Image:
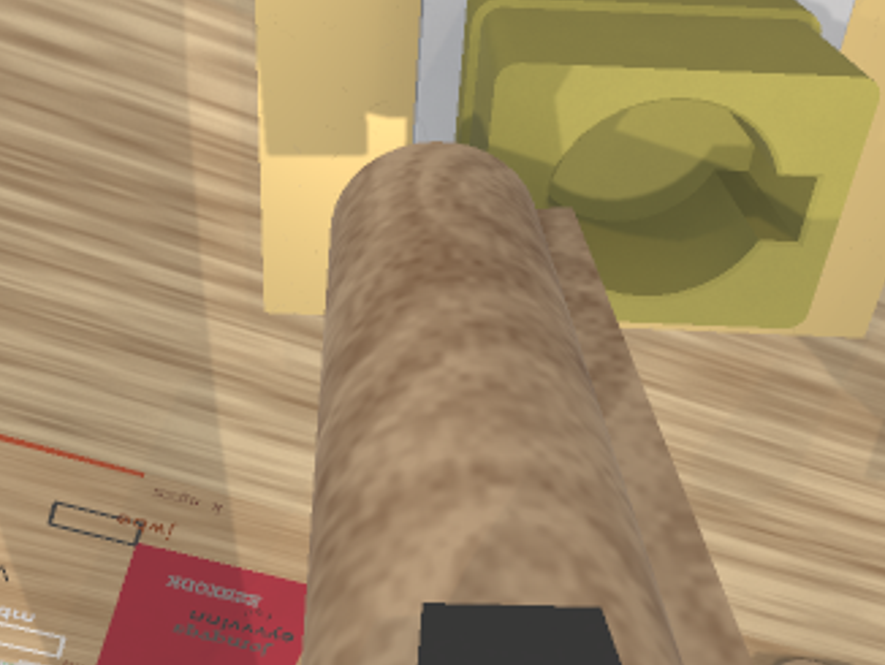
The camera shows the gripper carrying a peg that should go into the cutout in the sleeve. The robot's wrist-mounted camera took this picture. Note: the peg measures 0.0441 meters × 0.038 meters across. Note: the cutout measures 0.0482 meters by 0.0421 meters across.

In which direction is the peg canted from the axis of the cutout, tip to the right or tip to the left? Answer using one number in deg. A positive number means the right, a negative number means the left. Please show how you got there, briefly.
Tip at (433, 231)
50 mm back along its center line: (457, 427)
If it were straight, that would be at (445, 429)
The difference has a component of 11.9 px to the right
At about 7.27 px/mm, that's 11.9 / 7.27 = 1.6 mm
Its rear end leans asin(1.6 / 50) = 2° that way, so its tip points to the left
Answer: -2
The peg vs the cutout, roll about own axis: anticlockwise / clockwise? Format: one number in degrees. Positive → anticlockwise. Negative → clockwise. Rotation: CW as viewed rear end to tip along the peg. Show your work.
Across its tip, its midline runs from (319, 233) to (546, 228)
Matched to the cutout, that would run from (319, 228) to (546, 233)
So it's rolled about 3° anticlockwise
Answer: 3
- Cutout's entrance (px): (661, 206)
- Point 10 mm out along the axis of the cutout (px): (676, 235)
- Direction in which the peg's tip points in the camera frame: [-0.01, -0.47, 0.88]
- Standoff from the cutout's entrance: 2.7 mm
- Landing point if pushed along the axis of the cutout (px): (432, 223)
